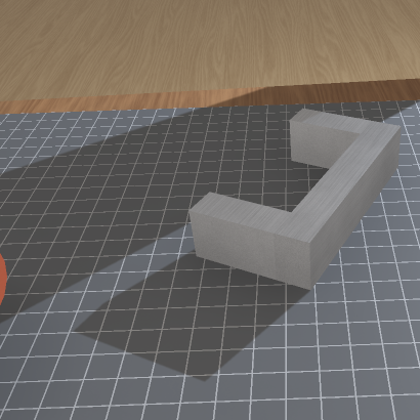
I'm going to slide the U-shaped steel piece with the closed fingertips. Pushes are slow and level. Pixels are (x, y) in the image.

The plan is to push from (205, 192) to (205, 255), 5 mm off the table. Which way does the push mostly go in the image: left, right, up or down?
down

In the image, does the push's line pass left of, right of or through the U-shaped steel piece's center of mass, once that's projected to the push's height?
Left of it

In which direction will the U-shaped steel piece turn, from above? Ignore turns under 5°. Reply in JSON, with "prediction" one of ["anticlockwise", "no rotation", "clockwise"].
{"prediction": "anticlockwise"}
